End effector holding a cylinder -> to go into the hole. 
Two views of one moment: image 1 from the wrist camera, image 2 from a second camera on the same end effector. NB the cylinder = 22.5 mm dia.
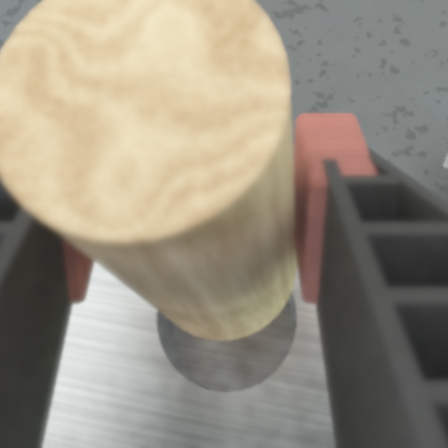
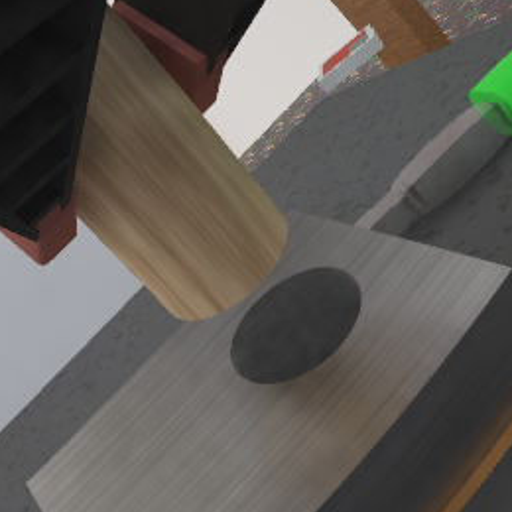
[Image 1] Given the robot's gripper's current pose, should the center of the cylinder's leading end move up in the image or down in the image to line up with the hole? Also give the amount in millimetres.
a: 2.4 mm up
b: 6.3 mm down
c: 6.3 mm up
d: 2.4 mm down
b
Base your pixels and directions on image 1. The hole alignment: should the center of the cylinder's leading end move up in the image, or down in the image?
Down
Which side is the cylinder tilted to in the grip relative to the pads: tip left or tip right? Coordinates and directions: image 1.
Right
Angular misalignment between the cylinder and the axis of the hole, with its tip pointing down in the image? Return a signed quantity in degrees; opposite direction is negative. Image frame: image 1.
+1
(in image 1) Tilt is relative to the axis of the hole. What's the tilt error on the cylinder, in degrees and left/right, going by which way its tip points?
2° right
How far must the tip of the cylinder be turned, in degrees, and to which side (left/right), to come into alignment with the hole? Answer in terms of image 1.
2 degrees, left
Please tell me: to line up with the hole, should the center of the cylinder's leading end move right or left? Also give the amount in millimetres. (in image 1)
Left, 0.3 mm
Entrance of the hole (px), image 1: (226, 315)
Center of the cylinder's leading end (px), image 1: (222, 262)
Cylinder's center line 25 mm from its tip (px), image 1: (200, 219)
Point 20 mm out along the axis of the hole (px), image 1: (216, 298)
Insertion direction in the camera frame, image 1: [0.08, 0.42, 0.91]
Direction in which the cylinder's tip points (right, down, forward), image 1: [0.11, 0.43, 0.89]
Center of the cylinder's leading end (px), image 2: (225, 262)
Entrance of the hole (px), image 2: (293, 322)
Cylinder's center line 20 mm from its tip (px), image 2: (142, 168)
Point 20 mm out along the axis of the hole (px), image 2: (223, 231)
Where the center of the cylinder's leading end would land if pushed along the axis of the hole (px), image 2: (267, 316)
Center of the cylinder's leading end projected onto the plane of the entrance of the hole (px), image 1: (227, 276)
